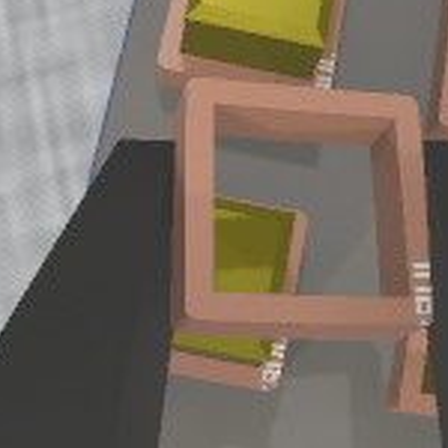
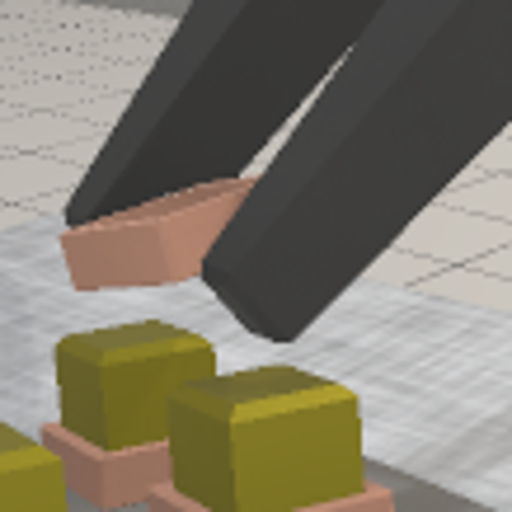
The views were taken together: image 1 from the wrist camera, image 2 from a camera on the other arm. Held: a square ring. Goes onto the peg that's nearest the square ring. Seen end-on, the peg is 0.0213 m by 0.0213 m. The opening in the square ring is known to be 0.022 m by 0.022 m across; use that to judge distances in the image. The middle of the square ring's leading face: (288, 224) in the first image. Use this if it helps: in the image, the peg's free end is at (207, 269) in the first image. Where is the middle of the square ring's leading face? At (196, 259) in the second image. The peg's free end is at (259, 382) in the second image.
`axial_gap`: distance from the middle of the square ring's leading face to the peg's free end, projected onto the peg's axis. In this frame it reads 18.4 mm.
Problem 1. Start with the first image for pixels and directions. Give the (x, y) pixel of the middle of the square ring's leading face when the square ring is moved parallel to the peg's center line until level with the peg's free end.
(271, 247)

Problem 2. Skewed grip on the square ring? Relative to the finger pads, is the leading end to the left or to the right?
left

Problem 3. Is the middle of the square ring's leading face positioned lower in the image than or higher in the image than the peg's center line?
higher

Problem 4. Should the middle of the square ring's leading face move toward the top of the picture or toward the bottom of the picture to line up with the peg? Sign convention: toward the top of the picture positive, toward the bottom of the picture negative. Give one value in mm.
-3.4

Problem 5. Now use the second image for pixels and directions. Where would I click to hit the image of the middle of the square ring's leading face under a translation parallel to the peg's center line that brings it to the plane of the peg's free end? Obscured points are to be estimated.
(206, 379)

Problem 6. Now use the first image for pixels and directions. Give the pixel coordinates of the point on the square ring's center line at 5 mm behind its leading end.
(300, 211)

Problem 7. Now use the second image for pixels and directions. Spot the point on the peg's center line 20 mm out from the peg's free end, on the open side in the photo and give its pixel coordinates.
(249, 250)

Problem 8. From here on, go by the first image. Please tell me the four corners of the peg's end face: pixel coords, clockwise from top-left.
(157, 195), (281, 221), (258, 344), (130, 318)

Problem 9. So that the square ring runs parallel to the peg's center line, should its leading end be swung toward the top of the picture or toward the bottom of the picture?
up

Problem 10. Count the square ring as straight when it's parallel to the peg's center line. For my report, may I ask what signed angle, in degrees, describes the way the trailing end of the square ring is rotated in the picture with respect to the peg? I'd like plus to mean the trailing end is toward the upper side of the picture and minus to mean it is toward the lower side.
+8°

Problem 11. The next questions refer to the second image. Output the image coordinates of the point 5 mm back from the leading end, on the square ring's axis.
(187, 227)

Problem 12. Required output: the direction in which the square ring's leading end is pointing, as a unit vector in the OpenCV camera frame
[0.28, 0.95, 0.17]

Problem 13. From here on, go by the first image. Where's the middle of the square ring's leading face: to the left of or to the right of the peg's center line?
right

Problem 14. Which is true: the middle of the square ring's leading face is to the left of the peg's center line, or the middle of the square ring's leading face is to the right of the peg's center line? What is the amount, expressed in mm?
right, 8.6 mm

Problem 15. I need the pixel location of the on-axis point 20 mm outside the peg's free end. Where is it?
(216, 248)

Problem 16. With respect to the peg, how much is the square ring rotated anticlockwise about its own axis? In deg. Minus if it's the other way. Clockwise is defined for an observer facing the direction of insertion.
10

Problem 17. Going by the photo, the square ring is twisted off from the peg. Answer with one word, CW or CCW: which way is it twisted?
CCW

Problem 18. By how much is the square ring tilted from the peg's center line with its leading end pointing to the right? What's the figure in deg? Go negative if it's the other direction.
-8

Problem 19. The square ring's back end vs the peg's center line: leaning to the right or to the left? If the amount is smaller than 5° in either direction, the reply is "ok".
right

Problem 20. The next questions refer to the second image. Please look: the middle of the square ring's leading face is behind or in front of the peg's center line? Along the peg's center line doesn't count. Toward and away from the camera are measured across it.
behind

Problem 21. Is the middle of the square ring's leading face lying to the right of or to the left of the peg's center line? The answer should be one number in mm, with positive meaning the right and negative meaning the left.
-7.8
